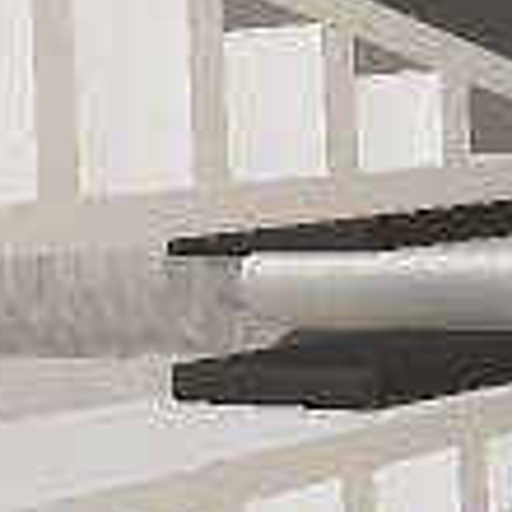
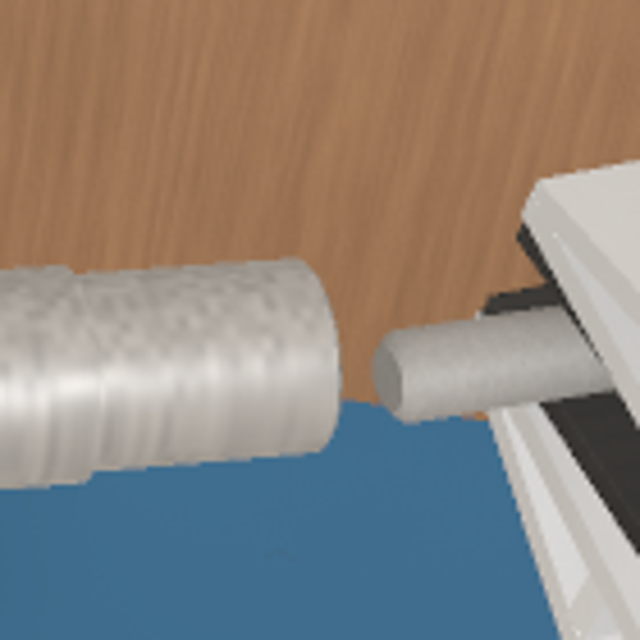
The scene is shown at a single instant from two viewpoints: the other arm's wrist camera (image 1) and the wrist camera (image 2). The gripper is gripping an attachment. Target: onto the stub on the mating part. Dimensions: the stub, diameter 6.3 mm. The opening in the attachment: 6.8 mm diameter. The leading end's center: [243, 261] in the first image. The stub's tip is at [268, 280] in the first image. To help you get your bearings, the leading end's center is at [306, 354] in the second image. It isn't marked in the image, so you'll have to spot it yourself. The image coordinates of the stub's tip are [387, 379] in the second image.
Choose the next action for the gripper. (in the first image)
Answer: Tilt the attachment's back end 5.3 degrees towards the camera, pivoting on its leading end. Move the attachment 1.3 mm down in the image and 2.1 mm towards the camera. Then push it straight on.
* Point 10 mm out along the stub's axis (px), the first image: [178, 281]
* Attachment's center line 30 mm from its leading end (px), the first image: [35, 265]
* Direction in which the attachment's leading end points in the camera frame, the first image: [0.69, -0.11, -0.71]
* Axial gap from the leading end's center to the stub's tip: 5.4 mm
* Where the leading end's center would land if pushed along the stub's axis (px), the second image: [378, 343]
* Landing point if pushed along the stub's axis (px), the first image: [292, 260]

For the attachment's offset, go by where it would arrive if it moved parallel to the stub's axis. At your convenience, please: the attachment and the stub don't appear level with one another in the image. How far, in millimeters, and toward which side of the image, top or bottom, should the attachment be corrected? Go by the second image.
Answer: Toward the bottom, 2.4 mm
